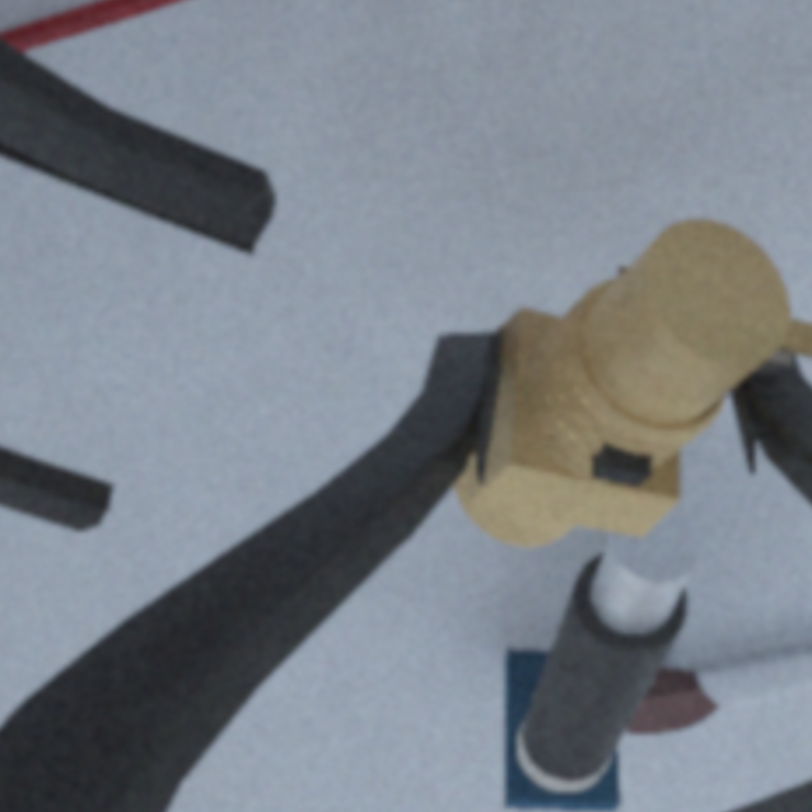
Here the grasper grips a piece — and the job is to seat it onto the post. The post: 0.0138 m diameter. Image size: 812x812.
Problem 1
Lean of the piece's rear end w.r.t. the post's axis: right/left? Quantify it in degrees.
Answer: 16° right
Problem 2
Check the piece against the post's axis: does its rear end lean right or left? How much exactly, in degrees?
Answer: 16° right
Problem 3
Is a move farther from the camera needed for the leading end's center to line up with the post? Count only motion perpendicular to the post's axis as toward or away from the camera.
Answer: Yes
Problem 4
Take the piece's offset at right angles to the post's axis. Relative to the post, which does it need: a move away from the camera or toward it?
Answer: away
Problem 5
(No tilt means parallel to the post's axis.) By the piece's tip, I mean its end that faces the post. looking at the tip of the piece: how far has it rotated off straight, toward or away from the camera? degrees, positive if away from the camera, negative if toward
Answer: +5°
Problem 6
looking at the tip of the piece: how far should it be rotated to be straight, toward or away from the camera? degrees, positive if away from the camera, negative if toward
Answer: -5°
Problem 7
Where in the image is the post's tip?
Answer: (655, 543)
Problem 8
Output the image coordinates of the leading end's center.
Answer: (518, 479)
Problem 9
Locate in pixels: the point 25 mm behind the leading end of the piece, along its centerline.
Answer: (596, 406)
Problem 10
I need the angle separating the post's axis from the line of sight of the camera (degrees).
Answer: 31
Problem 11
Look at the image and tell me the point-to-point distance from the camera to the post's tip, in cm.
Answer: 20.8 cm
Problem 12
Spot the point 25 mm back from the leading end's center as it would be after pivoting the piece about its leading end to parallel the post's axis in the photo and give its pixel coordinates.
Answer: (546, 368)
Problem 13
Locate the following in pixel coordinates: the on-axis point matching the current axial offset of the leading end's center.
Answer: (702, 439)
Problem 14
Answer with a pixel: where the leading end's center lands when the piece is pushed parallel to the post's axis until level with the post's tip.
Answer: (493, 582)
